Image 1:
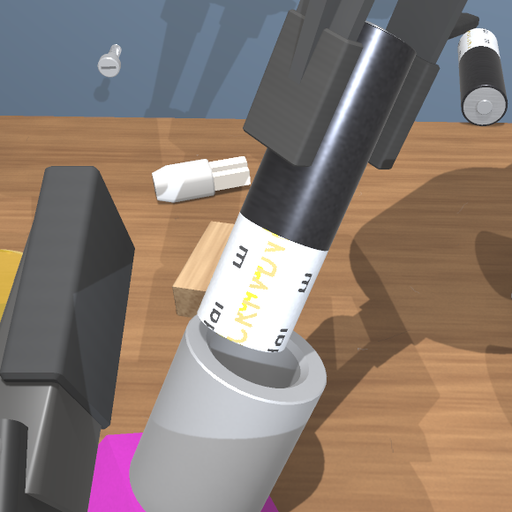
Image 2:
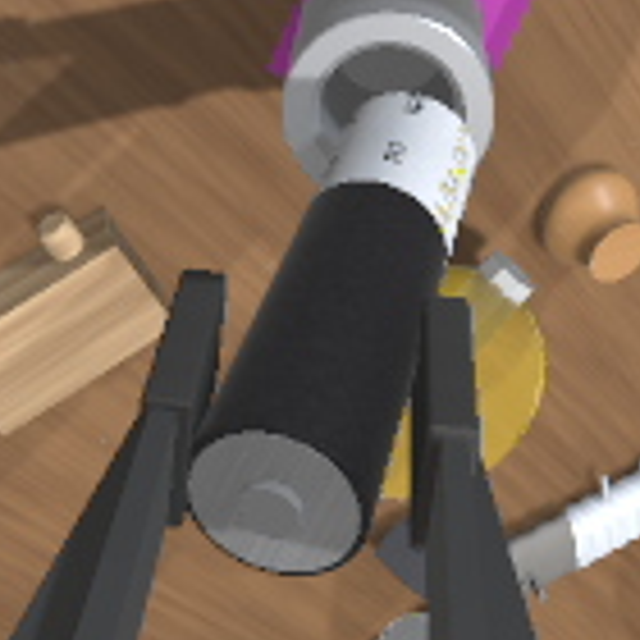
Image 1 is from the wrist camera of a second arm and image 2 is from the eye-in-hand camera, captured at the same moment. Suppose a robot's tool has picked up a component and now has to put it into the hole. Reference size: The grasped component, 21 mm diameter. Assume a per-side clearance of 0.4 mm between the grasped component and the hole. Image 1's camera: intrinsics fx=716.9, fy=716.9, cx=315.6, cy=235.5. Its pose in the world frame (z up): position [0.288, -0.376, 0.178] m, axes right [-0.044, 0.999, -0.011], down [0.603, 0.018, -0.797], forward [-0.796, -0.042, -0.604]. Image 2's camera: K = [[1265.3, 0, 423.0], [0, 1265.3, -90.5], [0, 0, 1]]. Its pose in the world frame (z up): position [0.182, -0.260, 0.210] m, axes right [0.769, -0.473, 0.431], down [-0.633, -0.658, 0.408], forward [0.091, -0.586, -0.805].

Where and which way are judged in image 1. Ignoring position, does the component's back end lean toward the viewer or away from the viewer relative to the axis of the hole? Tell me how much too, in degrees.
Away, 13.8 degrees
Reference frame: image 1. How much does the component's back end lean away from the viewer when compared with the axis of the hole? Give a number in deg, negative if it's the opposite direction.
13.8
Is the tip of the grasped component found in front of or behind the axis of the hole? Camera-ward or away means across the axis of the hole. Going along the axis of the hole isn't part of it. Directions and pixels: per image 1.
In front
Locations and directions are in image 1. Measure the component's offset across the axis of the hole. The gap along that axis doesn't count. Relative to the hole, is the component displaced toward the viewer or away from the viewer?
Toward the viewer
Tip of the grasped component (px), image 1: [240, 330]
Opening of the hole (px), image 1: [258, 351]
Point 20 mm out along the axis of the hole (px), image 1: [292, 278]
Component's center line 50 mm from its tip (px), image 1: [332, 121]
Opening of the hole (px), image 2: [387, 114]
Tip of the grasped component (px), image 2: [409, 150]
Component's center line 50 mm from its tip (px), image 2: [323, 372]
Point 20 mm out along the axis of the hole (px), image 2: [385, 172]
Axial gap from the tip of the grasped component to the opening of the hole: 3.7 mm
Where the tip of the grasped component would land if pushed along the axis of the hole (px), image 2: [409, 140]
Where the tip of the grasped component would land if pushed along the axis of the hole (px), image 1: [235, 343]
